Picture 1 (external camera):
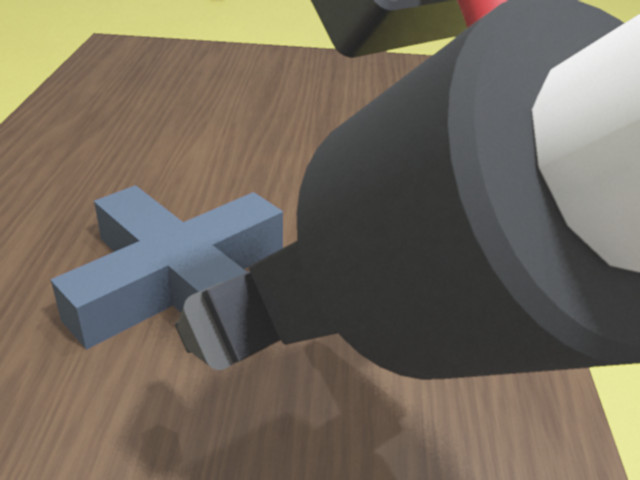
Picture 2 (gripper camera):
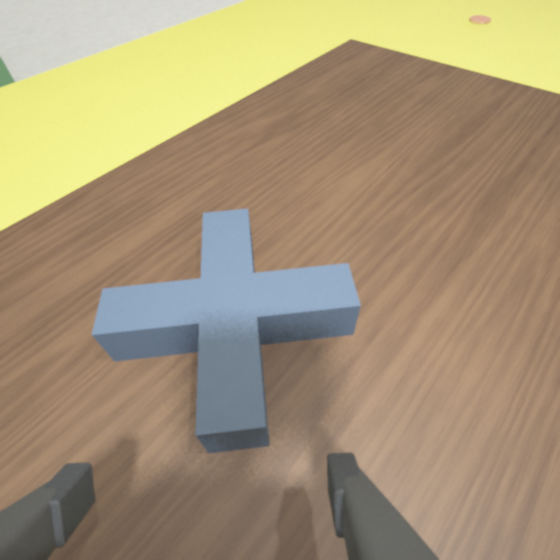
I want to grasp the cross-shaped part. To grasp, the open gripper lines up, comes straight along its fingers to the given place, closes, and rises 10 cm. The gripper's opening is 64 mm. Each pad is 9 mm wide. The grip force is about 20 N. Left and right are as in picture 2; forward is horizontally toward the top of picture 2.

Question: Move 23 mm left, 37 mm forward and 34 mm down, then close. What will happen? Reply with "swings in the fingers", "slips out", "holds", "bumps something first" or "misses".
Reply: bumps something first

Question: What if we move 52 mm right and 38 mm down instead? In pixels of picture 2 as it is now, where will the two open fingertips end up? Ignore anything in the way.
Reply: [285, 501] and [467, 495]

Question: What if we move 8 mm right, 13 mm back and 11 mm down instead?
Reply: [126, 540] and [358, 532]
